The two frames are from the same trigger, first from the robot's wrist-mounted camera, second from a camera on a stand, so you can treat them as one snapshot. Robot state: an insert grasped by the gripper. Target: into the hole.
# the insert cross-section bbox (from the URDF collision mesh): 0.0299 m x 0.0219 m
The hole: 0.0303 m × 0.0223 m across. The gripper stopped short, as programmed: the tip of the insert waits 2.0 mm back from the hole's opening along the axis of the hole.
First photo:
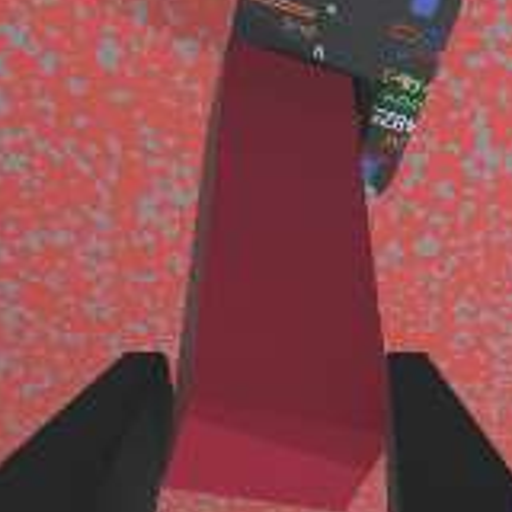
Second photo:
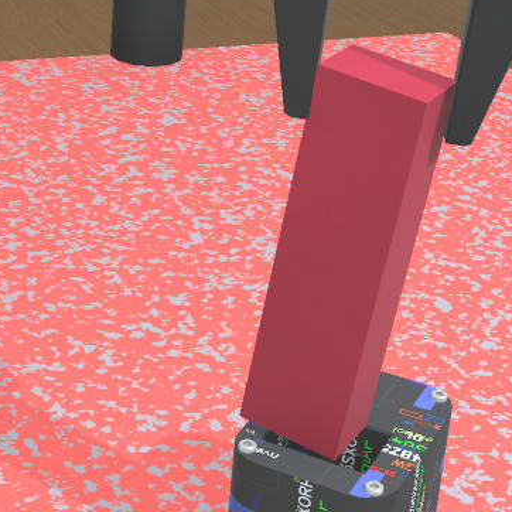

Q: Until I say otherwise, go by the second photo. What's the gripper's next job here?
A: Tilt the insert's rear end 6° left, pivoting on its leading end. Turn it 3° counterclockwise, as seen from its rear end. Move the insert 7.3 mm right and 3.2 mm closer to the camera. Then push it straight in.

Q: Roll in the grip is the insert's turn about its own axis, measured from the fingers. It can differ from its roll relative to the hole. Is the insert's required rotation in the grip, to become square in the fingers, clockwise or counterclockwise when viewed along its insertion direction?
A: Counterclockwise

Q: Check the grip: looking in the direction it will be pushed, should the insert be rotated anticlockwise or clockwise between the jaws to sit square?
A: It should be rotated anticlockwise between the jaws.
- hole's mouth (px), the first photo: (310, 107)
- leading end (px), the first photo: (278, 99)
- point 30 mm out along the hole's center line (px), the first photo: (297, 174)
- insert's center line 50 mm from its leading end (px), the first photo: (277, 226)
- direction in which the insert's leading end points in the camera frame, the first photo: [-0.06, -0.75, 0.66]
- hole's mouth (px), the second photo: (327, 436)
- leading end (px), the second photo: (303, 420)
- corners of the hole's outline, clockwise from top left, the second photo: (293, 402), (391, 434), (364, 472), (262, 438)
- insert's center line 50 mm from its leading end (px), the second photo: (340, 268)
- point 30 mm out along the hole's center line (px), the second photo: (338, 342)
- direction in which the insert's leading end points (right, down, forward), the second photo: [-0.16, 0.89, 0.43]
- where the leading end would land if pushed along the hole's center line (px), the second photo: (302, 426)
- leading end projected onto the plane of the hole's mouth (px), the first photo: (279, 95)

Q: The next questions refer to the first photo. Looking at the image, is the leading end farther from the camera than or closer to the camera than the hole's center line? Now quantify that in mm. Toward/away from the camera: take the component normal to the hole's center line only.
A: closer, 1.0 mm
